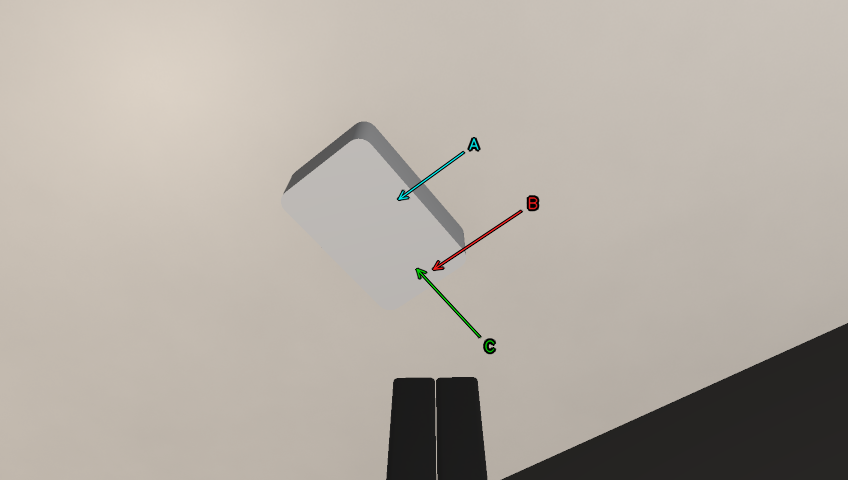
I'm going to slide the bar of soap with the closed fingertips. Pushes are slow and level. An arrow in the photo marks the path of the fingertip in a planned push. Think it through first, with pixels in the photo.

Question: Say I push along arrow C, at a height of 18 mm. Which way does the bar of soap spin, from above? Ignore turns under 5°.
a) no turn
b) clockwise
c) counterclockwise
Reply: Center of mass: [377, 219]
Path: [479, 336] to [417, 269]
The line of the push goes through the center of mass.
That leaves almost no lever to turn it.
Answer: a
